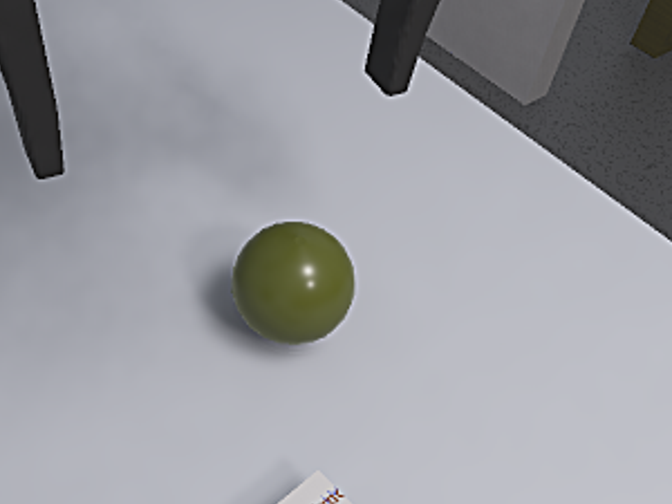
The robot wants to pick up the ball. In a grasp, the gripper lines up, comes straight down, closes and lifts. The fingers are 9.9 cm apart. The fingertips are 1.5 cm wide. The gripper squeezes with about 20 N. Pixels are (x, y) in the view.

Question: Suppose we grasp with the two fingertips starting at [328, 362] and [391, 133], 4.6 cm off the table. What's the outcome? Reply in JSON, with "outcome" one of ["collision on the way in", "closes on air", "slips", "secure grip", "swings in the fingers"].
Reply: {"outcome": "closes on air"}
